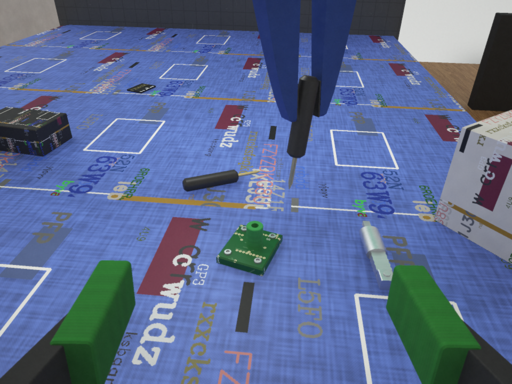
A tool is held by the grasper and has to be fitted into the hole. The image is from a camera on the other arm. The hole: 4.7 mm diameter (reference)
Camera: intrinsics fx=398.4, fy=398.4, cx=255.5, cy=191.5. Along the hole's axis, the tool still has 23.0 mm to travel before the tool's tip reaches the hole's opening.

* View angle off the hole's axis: 53°
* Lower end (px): (289, 189)
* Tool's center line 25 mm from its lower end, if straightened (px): (291, 152)
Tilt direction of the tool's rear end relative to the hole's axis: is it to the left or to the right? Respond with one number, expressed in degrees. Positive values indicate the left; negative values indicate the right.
-6
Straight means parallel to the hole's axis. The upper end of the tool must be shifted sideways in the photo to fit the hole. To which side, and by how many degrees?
Left, 6°
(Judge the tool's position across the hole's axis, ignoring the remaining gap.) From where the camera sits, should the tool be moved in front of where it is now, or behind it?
in front
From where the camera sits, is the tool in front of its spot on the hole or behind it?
behind
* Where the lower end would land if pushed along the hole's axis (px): (287, 219)
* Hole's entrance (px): (254, 225)
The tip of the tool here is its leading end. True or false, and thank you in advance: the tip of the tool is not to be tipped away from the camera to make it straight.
False
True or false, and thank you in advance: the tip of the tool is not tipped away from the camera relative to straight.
True
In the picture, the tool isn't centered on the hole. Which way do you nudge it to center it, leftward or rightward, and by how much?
Leftward, 20.5 mm
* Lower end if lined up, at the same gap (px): (255, 194)
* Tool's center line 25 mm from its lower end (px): (296, 150)
